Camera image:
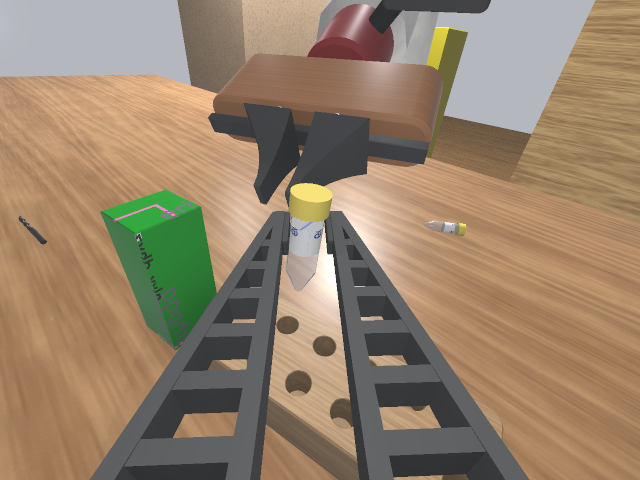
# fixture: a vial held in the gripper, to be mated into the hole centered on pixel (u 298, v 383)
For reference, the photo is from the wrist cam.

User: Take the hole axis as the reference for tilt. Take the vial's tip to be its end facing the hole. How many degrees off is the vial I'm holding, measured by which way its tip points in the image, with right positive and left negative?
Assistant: -4°

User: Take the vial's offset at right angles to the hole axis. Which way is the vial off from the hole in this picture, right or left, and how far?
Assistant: Left, 2 mm

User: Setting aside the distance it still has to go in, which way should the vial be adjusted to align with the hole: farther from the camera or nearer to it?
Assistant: Nearer

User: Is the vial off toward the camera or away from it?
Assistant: away
